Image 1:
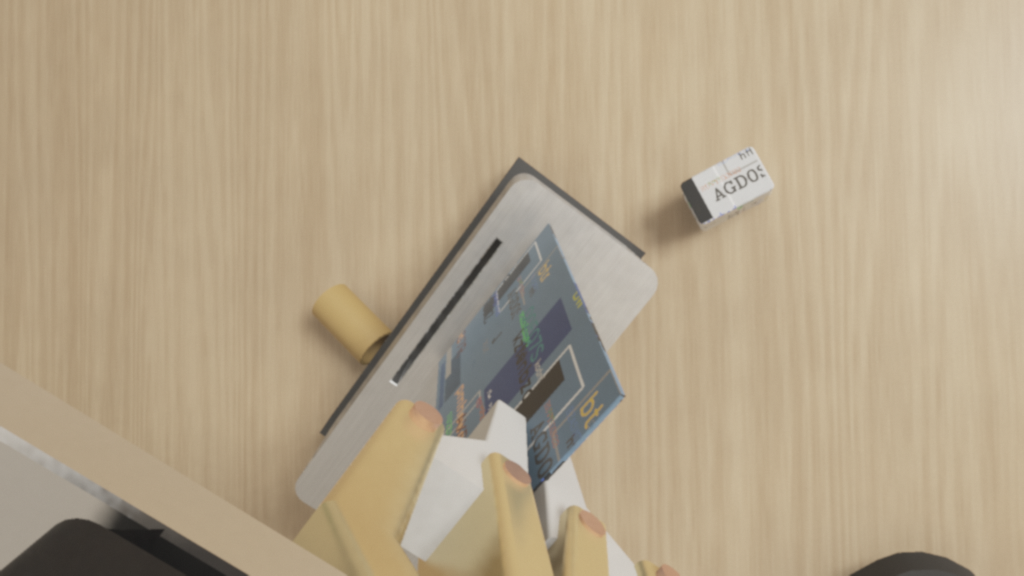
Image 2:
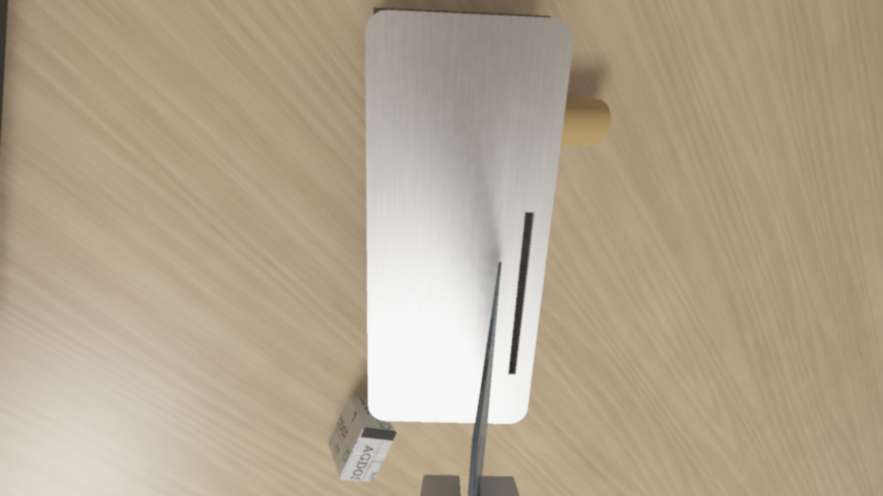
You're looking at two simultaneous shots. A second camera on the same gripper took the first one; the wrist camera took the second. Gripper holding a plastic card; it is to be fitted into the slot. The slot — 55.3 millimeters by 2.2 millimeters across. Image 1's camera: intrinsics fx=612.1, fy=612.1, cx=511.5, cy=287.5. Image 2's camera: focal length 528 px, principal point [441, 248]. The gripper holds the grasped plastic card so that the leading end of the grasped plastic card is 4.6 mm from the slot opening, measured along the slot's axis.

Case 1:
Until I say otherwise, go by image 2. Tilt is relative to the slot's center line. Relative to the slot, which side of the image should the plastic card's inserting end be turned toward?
Left
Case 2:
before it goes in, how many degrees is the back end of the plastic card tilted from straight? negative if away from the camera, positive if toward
+9°
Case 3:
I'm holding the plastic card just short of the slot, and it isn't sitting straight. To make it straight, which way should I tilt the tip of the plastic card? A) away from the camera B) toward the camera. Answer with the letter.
B
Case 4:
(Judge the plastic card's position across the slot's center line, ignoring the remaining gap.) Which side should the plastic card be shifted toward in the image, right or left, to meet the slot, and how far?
Right, 12 mm
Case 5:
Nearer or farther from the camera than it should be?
farther
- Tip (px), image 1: [492, 296]
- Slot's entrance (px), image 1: [445, 313]
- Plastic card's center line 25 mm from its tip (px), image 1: [496, 336]
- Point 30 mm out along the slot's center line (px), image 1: [432, 345]
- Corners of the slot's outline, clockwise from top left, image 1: [495, 238], [501, 243], [397, 384], [391, 380]
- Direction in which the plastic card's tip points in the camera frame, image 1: [-0.07, -0.40, 0.91]
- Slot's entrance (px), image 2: [520, 298]
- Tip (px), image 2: [493, 344]
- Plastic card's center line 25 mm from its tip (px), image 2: [488, 386]
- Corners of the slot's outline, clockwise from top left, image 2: [525, 213], [533, 213], [515, 373], [508, 373]
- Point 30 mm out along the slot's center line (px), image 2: [538, 353]
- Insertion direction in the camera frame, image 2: [-0.02, -0.37, 0.93]
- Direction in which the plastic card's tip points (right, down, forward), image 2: [0.15, -0.27, 0.95]
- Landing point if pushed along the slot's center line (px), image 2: [491, 337]
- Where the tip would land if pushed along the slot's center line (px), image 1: [492, 292]
